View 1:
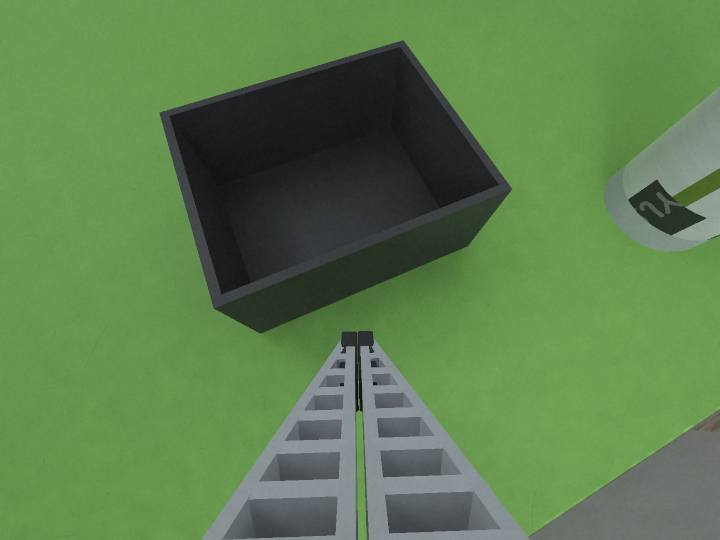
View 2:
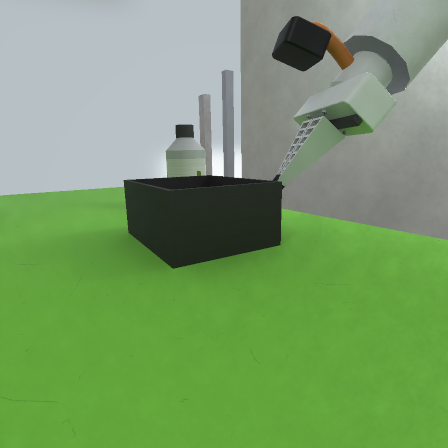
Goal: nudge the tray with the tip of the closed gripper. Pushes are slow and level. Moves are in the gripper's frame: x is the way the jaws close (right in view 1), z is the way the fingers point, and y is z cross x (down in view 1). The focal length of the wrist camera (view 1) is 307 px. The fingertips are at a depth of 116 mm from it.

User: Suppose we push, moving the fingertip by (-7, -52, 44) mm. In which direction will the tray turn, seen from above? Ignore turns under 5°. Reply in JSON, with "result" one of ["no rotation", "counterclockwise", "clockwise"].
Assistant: {"result": "no rotation"}

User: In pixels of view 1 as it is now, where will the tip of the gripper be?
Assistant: (337, 191)

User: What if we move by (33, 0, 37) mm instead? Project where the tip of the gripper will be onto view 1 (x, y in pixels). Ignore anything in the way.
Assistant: (422, 299)

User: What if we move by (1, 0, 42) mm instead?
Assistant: (358, 297)

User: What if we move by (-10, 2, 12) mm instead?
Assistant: (332, 331)
